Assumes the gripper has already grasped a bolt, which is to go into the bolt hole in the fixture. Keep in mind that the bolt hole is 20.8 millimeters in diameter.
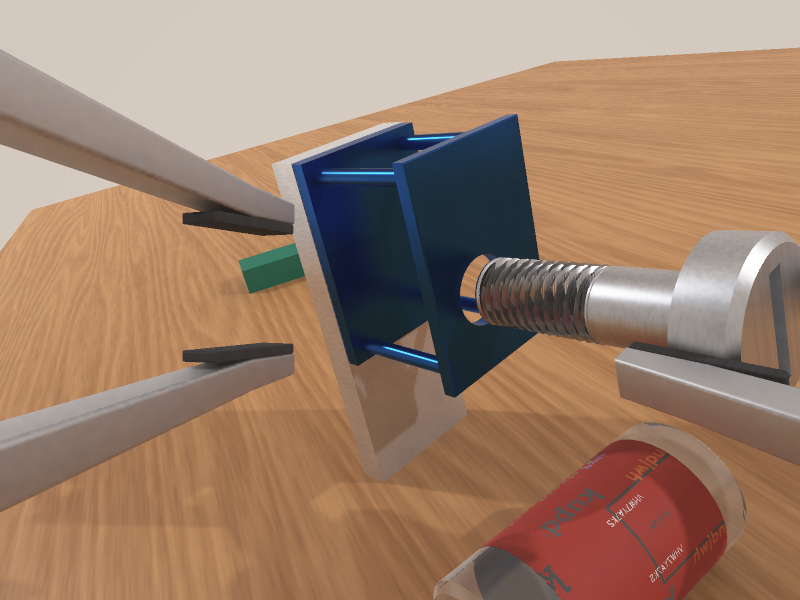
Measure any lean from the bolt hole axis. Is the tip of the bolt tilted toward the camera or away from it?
away
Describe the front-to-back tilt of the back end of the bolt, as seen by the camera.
Leaning toward the camera
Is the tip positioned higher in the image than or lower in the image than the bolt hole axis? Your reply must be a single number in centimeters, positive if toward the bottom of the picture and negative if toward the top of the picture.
-0.04
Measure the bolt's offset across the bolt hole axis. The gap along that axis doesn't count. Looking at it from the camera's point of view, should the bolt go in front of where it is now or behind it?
front
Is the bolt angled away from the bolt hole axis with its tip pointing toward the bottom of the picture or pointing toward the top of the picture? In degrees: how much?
Down, 1°
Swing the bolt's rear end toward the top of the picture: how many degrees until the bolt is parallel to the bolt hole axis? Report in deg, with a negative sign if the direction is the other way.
-1
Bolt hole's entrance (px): (484,289)
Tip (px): (497,290)
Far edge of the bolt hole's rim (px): (505,293)
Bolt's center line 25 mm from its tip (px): (569,300)
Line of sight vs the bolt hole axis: 51°
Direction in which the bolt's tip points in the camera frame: [-0.63, -0.11, 0.77]
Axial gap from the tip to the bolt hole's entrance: 0.30 cm
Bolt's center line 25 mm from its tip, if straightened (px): (573,303)
